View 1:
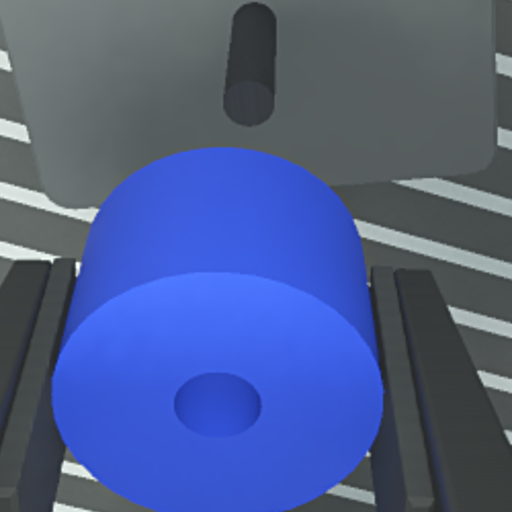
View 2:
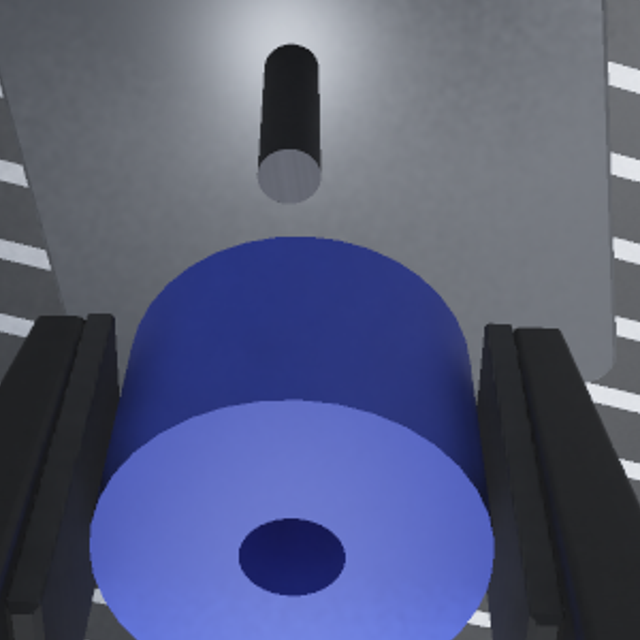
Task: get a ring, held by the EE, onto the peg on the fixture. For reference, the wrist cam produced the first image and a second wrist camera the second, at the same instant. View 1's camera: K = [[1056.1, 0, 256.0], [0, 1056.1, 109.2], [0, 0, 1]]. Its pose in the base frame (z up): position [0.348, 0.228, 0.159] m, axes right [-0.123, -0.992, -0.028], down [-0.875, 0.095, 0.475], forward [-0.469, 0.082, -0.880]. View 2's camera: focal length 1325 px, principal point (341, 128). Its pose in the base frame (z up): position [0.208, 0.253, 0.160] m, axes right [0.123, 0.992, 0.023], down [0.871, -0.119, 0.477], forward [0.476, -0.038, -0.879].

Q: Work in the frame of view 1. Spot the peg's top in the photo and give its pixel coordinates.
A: (248, 103)
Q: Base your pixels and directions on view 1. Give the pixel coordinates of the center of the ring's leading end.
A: (224, 265)
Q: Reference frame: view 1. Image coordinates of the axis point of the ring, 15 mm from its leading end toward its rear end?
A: (219, 362)
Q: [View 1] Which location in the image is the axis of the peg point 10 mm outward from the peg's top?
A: (246, 140)
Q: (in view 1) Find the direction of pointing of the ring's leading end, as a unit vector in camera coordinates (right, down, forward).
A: [0.00, -0.48, 0.88]
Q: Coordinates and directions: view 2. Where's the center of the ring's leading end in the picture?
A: (300, 377)
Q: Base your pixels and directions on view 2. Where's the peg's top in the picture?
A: (289, 176)
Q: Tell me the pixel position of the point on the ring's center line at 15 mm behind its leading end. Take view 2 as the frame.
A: (294, 502)
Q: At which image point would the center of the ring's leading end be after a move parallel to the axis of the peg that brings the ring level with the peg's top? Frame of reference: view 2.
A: (301, 171)
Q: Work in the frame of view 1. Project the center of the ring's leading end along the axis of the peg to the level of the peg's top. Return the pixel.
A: (238, 108)
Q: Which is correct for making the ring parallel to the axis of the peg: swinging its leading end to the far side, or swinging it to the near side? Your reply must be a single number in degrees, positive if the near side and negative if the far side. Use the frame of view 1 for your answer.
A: 0
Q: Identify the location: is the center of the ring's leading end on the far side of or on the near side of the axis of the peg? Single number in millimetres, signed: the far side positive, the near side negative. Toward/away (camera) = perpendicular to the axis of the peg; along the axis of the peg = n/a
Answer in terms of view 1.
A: 1
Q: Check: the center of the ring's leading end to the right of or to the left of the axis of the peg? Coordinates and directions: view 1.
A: Left
